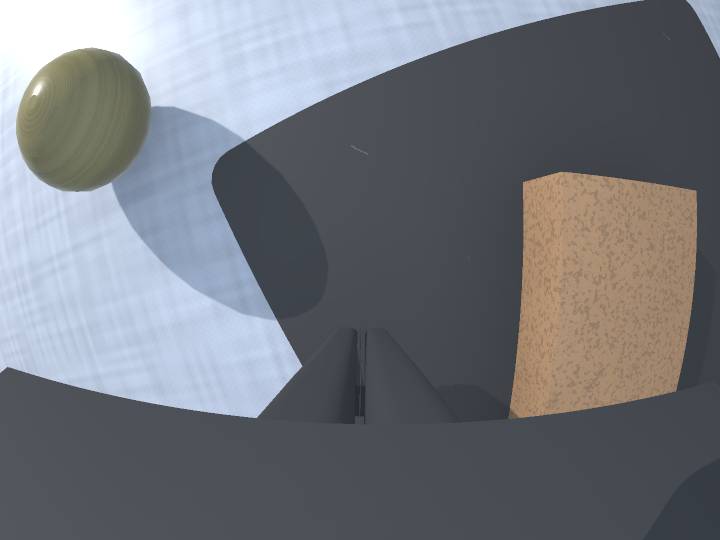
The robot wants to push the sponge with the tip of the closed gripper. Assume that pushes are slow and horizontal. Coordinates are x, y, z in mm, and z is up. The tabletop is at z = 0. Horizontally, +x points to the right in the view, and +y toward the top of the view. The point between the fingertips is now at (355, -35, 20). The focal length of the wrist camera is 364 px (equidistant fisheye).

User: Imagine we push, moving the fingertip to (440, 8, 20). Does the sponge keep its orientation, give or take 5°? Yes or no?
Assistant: No
